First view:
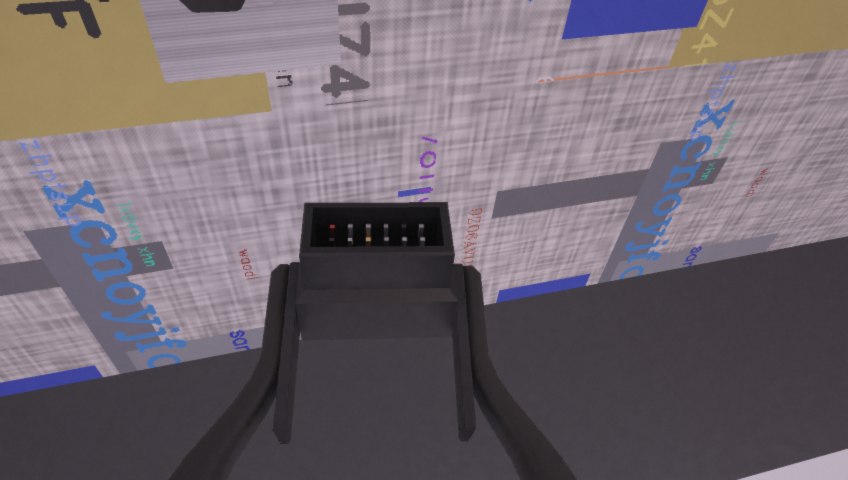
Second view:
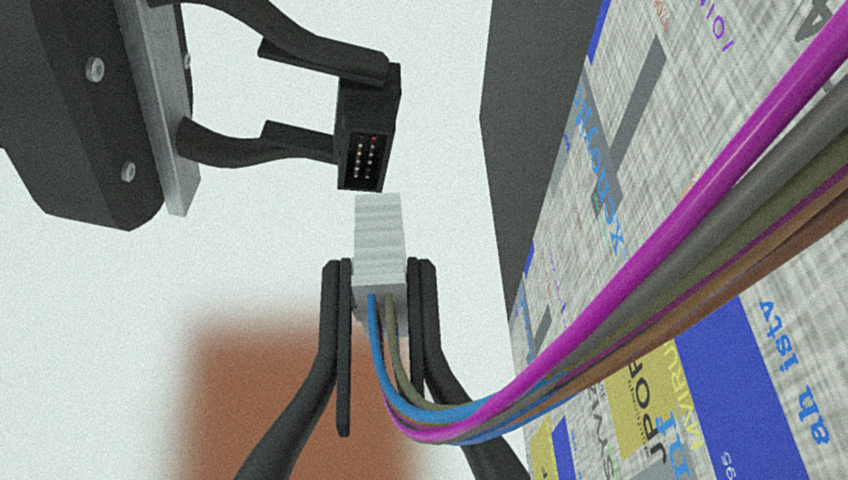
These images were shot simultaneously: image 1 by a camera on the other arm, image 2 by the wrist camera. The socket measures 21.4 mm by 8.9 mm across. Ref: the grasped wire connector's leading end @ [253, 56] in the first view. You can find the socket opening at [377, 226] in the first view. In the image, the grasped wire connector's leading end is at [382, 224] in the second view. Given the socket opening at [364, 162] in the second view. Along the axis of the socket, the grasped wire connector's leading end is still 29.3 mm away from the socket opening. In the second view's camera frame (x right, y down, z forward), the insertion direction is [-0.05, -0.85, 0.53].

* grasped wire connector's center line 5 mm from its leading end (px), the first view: [246, 19]
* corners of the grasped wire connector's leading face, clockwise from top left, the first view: [165, 47], [328, 32], [341, 65], [166, 84]
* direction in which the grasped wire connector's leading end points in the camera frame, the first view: [-0.05, 0.66, 0.75]
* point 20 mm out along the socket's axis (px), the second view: [364, 228]
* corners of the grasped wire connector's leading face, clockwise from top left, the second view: [354, 193], [400, 191], [406, 250], [367, 252]
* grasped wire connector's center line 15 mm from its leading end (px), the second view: [383, 289]
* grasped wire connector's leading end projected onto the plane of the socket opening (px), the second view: [380, 118]
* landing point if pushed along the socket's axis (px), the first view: [280, 218]

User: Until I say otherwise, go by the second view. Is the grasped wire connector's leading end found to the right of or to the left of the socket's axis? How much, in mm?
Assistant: 4 mm right

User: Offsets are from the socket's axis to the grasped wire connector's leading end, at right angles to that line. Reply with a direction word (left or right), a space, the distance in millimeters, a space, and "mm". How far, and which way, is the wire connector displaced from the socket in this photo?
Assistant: right 4 mm

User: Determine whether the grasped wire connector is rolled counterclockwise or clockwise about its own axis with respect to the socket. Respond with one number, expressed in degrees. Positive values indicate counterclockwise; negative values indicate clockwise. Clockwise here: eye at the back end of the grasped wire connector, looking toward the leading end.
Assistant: 13

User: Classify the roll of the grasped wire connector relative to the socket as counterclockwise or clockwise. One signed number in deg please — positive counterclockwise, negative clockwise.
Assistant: 13

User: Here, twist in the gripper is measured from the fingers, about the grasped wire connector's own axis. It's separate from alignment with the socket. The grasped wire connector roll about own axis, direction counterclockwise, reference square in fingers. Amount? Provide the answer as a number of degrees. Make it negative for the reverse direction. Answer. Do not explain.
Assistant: 5

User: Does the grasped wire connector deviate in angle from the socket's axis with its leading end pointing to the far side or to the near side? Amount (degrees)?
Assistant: 0 degrees

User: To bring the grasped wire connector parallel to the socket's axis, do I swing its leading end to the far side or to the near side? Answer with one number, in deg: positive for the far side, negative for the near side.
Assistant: 0

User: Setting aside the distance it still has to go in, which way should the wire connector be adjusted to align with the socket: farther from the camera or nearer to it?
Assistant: Farther
